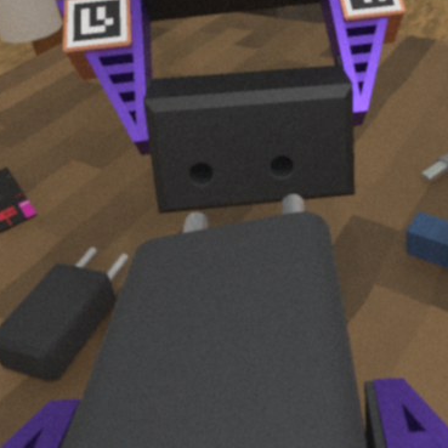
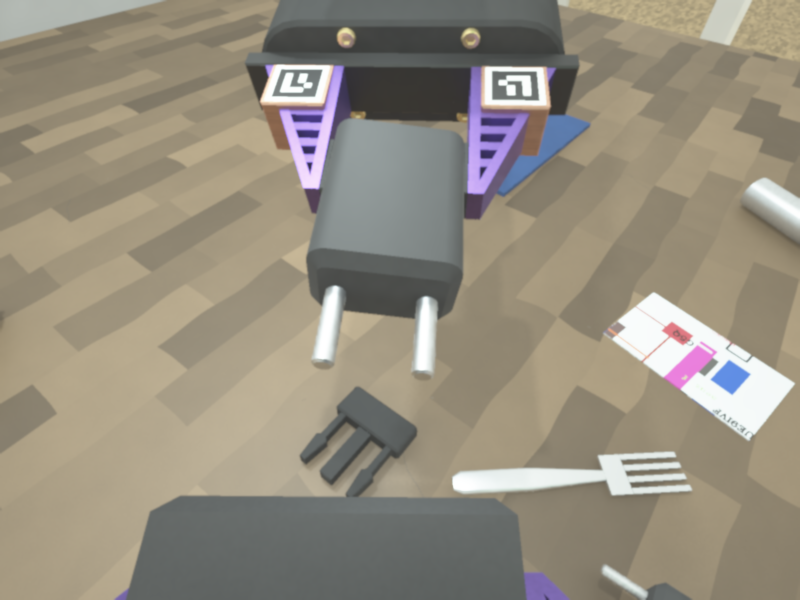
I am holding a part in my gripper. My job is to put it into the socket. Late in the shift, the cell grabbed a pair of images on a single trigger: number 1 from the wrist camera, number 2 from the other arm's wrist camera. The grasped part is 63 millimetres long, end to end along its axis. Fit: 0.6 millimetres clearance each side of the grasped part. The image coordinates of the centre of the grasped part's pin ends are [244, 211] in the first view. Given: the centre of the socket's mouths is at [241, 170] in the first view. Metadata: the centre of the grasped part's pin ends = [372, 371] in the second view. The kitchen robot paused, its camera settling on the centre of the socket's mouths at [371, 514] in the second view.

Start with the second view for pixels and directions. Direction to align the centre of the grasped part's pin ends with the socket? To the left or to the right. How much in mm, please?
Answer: 1 mm right

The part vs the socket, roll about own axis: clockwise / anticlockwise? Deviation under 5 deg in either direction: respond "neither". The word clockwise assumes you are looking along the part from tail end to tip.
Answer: Anticlockwise

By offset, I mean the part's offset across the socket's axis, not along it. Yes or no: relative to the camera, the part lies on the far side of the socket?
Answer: No

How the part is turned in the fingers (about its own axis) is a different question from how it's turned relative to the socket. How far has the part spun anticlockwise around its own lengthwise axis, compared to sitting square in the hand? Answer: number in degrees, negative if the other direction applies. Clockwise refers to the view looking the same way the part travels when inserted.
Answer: +8

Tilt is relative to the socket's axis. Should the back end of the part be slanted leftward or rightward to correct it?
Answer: It should be slanted leftward.

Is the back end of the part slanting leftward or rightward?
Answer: It slants rightward.

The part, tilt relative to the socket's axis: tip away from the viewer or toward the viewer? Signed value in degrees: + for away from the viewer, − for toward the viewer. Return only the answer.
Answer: -1
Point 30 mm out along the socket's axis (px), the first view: [243, 242]
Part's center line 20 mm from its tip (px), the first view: [239, 278]
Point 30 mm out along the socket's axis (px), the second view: [378, 351]
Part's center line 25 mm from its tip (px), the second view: [385, 266]
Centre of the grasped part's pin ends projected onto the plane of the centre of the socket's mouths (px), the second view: [365, 511]
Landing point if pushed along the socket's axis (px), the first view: [243, 158]

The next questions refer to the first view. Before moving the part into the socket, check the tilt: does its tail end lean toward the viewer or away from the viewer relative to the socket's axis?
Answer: Away

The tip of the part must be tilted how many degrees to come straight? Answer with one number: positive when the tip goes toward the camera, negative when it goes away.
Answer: -2°
